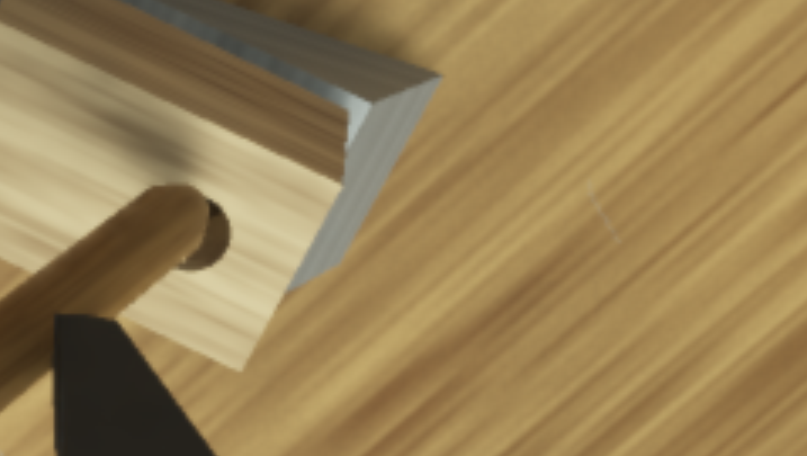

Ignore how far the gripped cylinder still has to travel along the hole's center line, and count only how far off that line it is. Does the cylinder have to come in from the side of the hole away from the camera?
No

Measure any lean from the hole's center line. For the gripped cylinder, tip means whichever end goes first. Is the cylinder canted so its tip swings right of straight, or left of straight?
Right

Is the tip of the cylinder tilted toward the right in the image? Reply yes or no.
yes
